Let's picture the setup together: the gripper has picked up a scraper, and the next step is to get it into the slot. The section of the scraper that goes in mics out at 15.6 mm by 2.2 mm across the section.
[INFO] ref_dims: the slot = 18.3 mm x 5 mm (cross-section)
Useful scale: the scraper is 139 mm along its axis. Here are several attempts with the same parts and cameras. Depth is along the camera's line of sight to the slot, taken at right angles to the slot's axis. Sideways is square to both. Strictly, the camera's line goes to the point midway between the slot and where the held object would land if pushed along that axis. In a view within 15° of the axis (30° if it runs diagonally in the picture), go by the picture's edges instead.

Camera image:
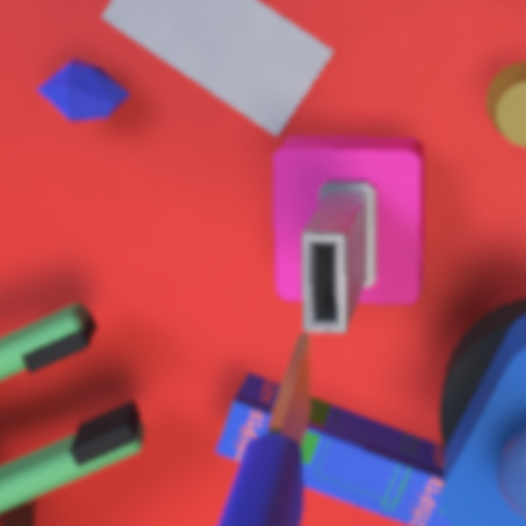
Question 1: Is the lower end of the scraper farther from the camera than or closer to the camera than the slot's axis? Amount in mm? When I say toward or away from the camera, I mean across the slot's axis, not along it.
farther, 7.7 mm
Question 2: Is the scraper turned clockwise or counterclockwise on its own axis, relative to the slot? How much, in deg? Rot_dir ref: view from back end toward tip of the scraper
0°
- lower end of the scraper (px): [307, 361]
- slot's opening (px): [323, 283]
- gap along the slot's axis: 26.2 mm

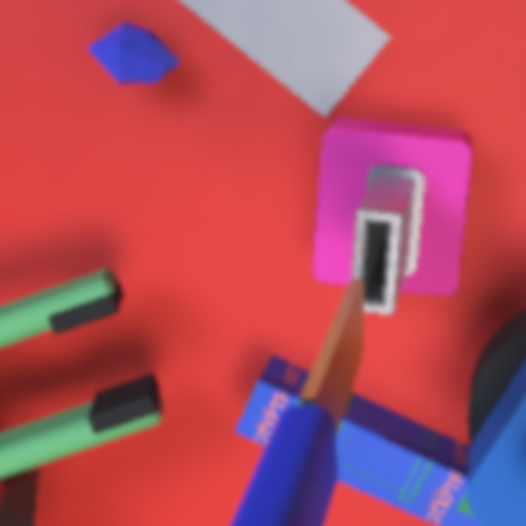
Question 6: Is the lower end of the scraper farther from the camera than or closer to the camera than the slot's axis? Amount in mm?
farther, 2.3 mm
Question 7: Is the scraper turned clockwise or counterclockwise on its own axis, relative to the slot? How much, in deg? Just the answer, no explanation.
counterclockwise, 5°
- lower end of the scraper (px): [360, 307]
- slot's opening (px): [375, 263]
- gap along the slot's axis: 25.0 mm

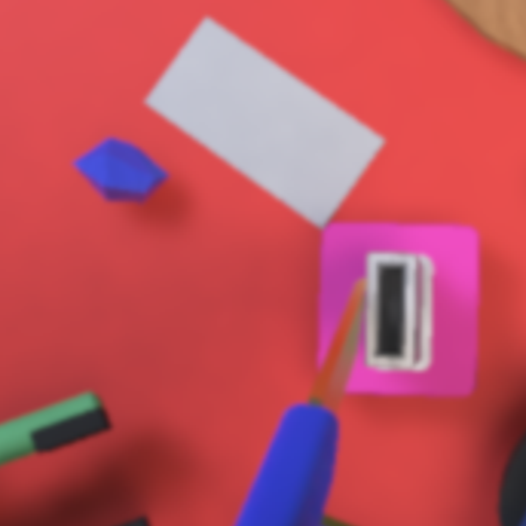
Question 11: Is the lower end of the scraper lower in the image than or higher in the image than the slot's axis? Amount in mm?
higher, 0.6 mm
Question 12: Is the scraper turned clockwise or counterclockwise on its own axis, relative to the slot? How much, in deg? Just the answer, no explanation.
clockwise, 8°
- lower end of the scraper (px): [361, 307]
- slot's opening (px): [390, 310]
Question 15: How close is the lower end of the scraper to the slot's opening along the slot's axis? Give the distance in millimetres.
Hard to tell from nearly end-on: probably 0 to 12 mm. A side view would settle it.

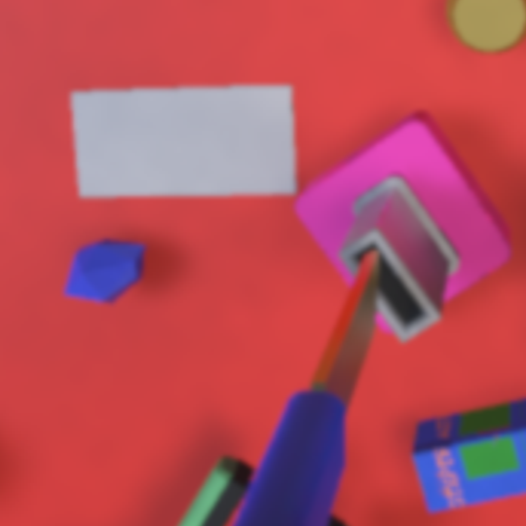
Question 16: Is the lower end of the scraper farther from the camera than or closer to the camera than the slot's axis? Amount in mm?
closer, 2.0 mm
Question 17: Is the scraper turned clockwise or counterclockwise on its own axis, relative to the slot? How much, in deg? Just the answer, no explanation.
clockwise, 37°
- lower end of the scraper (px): [375, 280]
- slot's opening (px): [389, 286]
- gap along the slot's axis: 5.0 mm

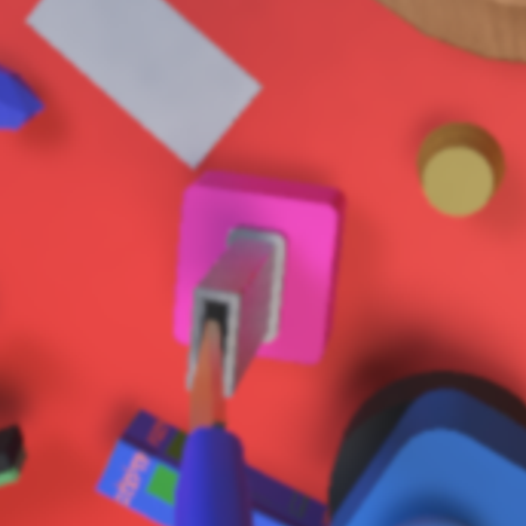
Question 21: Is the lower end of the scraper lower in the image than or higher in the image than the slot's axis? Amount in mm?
higher, 1.0 mm
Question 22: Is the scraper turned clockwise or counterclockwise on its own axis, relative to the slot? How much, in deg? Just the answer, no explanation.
clockwise, 10°
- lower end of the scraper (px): [203, 348]
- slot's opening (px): [212, 343]
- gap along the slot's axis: 5.7 mm

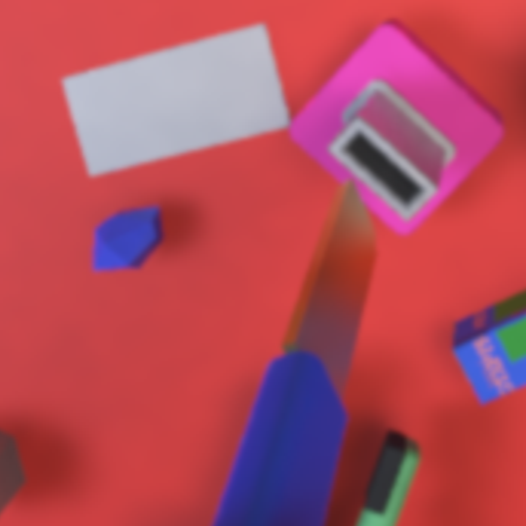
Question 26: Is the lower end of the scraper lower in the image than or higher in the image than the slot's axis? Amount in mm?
lower, 2.7 mm
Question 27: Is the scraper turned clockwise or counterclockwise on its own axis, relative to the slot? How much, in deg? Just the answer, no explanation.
clockwise, 28°
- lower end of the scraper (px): [361, 206]
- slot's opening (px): [383, 169]
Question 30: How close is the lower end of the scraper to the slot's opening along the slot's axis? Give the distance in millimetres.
Hard to tell from nearly end-on: probably 5 to 31 mm. A side view would settle it.

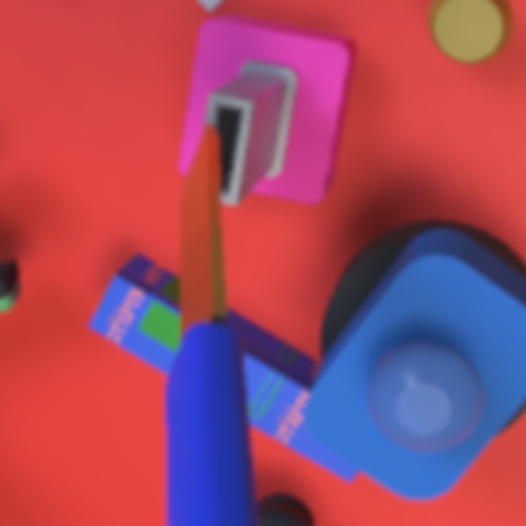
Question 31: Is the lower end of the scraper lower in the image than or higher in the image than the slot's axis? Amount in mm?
higher, 4.8 mm
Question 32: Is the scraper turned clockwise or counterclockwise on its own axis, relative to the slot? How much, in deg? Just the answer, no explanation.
clockwise, 12°
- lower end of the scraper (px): [198, 150]
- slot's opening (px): [222, 150]
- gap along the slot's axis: 25.7 mm

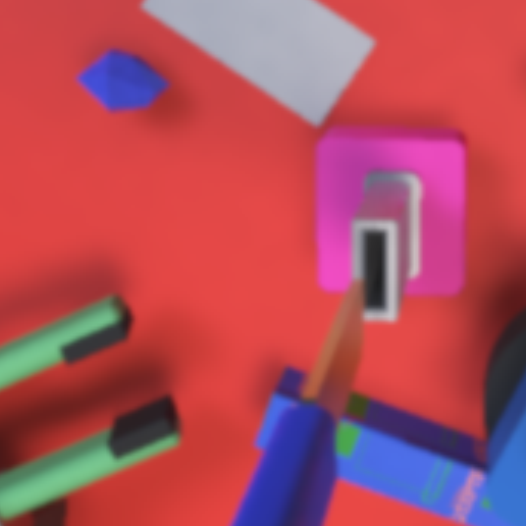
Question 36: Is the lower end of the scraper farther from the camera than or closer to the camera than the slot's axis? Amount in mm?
0.0 mm
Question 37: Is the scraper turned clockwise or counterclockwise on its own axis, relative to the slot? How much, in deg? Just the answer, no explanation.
0°
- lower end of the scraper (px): [360, 307]
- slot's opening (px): [374, 271]
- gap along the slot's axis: 25.1 mm
